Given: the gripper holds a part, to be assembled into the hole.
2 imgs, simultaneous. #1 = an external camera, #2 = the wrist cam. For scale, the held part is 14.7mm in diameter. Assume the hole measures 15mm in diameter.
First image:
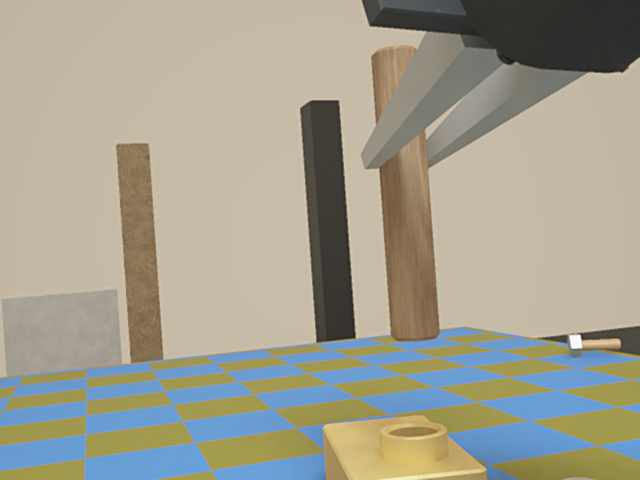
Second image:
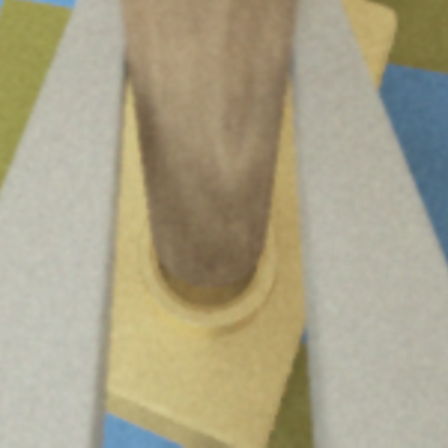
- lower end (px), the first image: (415, 338)
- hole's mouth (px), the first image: (412, 429)
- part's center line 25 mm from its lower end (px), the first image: (409, 255)
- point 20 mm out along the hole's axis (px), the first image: (408, 363)
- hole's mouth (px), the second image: (208, 249)
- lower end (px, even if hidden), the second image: (209, 227)
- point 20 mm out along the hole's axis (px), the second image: (208, 207)
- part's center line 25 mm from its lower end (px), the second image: (209, 161)
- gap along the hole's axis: 28.0 mm
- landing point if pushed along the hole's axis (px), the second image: (209, 284)
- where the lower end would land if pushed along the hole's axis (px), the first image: (422, 432)
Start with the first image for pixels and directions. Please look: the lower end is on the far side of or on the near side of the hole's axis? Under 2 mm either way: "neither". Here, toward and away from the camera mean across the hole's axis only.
near side
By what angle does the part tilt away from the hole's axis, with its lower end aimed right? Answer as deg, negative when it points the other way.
0
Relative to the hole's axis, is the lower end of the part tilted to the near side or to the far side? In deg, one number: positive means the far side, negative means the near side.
0
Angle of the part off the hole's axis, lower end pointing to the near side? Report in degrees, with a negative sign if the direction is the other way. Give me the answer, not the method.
0
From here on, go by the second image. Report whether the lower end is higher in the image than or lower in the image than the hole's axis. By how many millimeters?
4.8 mm lower
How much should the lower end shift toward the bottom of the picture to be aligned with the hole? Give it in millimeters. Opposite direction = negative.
-4.8
